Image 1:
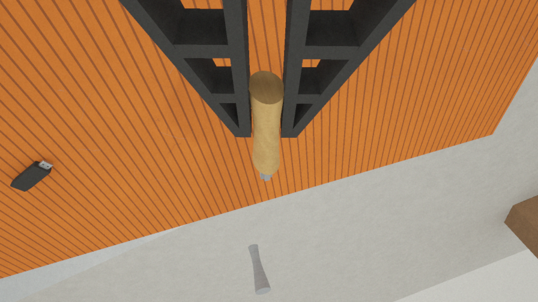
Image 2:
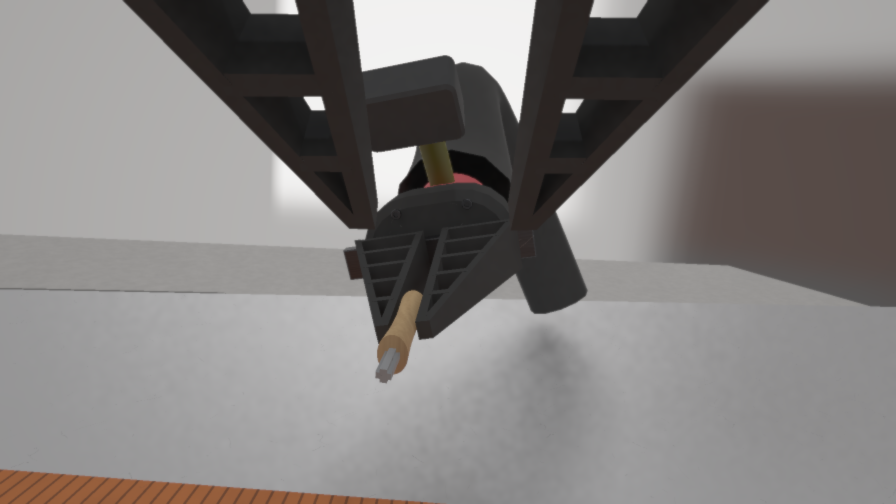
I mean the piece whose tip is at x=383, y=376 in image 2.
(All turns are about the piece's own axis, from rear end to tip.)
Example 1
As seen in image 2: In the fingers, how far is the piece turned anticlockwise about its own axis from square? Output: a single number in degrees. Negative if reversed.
-14.3

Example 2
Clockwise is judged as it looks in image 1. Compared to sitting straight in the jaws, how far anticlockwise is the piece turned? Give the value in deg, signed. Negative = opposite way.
+14.3
